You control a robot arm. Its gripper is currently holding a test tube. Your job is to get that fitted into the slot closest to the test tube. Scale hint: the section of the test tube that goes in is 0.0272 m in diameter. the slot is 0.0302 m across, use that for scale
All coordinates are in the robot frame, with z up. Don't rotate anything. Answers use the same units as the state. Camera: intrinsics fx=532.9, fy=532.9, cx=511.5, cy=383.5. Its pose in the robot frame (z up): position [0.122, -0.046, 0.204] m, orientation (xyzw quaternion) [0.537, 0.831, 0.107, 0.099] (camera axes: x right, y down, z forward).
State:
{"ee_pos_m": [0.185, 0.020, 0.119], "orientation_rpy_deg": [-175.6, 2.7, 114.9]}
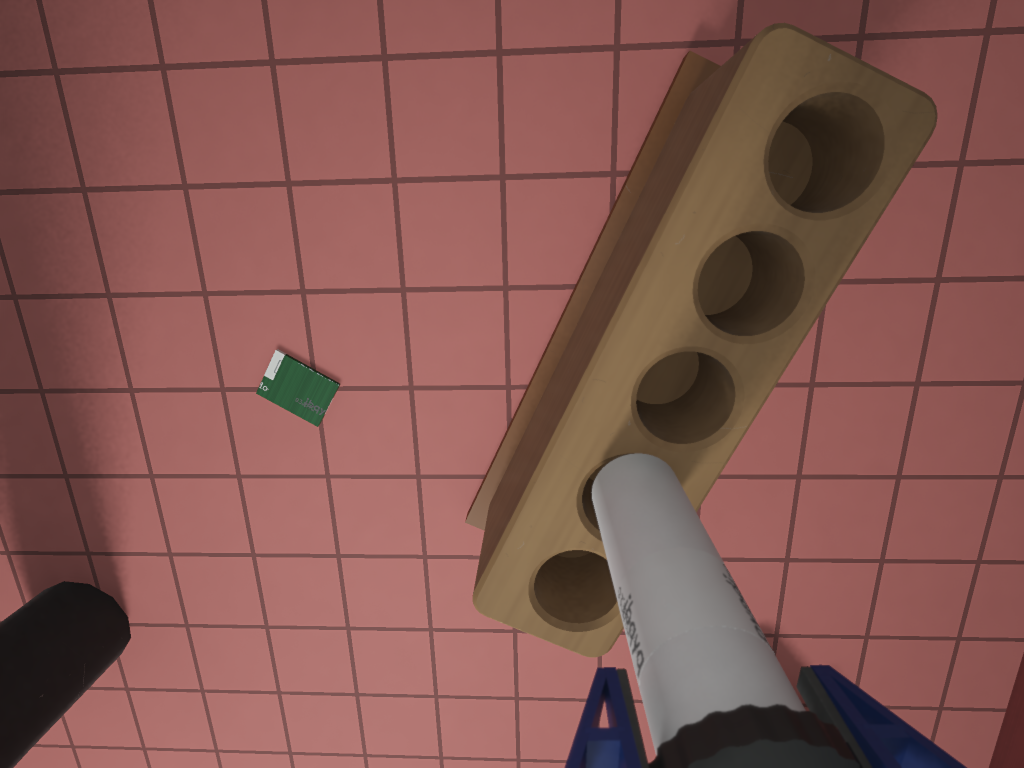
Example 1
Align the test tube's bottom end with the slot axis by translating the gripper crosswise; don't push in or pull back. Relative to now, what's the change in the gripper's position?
[0.006, 0.002, 0.000]
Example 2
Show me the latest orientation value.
[-175.6, 2.7, 114.9]
